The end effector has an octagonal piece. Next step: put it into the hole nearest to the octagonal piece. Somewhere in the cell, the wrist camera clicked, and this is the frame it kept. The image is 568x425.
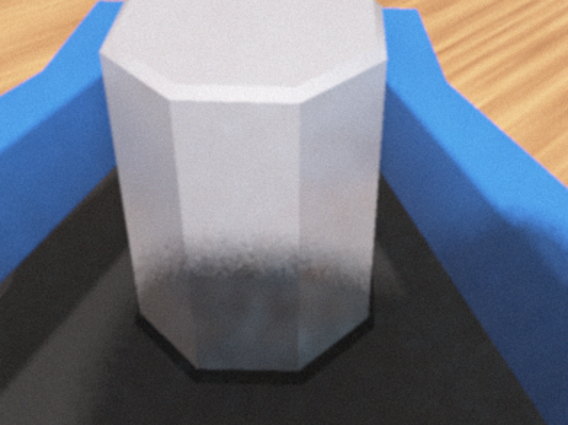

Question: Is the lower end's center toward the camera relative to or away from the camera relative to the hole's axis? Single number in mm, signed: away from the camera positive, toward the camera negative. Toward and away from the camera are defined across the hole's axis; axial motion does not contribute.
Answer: 0
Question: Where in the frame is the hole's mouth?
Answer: (259, 288)
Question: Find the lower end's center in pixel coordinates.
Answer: (258, 285)
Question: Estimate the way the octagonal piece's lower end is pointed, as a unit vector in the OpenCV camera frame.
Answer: [-0.03, 0.83, 0.56]
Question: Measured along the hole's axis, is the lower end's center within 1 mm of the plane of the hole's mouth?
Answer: Yes
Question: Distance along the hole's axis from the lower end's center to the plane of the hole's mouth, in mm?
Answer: 0 mm
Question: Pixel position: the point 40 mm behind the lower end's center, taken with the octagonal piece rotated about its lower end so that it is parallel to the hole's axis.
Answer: (250, 60)
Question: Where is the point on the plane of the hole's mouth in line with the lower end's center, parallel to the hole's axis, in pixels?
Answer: (258, 286)
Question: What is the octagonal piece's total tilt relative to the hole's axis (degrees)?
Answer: 0°
